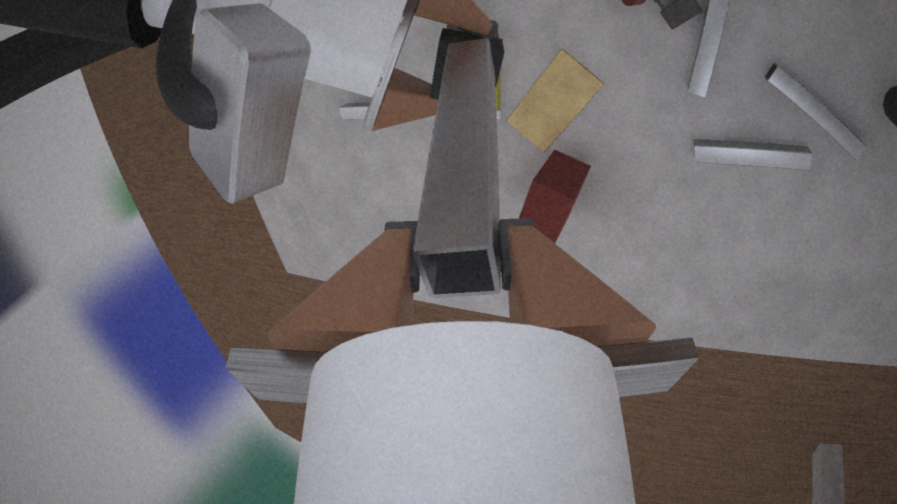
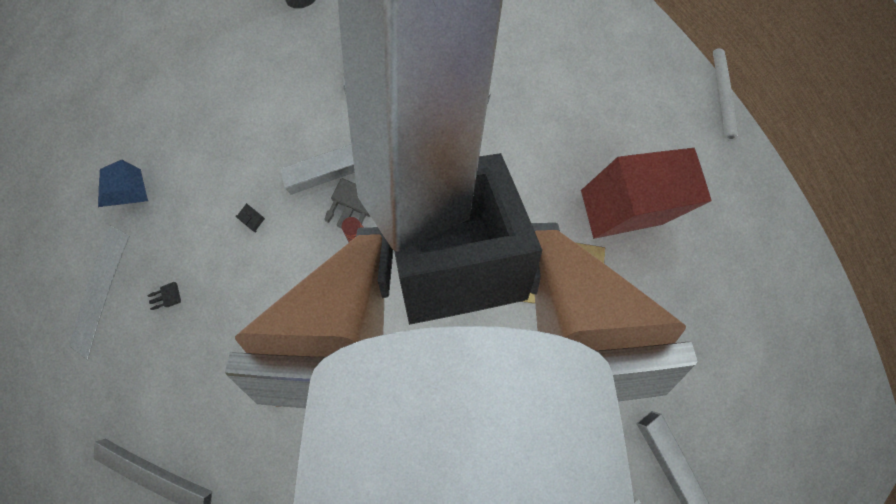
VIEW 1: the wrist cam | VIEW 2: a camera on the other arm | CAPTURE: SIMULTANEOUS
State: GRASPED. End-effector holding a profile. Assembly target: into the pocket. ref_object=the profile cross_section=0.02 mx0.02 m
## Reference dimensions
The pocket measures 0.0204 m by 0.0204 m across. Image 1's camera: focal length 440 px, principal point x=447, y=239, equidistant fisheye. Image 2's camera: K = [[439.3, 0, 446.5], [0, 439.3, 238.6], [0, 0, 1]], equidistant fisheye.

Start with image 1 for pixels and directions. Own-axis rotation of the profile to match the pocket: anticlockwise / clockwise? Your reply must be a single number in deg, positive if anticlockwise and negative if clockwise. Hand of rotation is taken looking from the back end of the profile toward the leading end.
-20
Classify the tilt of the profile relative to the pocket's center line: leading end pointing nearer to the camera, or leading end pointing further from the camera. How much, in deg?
Nearer, 5°
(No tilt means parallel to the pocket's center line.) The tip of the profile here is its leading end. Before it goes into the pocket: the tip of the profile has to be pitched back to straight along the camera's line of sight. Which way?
Away from the lens
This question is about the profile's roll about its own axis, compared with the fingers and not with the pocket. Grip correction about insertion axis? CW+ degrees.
+9°
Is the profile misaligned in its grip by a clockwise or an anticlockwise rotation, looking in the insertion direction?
Anticlockwise
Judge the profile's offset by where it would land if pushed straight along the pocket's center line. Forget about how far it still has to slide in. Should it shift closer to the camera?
No
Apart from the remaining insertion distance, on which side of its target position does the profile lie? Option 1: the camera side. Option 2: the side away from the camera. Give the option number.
1
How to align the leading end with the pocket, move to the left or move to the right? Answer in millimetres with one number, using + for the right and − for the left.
-2
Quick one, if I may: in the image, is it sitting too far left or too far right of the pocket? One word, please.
right
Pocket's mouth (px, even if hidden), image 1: x=465, y=75
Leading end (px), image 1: x=471, y=59
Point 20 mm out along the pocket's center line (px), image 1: x=464, y=91
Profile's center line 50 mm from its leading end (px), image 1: x=468, y=109
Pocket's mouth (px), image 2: x=456, y=207
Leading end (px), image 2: x=412, y=205
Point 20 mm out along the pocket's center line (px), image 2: x=456, y=143
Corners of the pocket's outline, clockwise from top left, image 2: x=406, y=183, x=485, y=170, x=509, y=233, x=421, y=249
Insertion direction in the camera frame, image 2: [0.01, 0.59, 0.81]
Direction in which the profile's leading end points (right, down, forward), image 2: [-0.06, 0.61, 0.79]
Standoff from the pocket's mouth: 2 mm
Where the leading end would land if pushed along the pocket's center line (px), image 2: x=413, y=211
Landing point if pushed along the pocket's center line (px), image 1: x=471, y=57
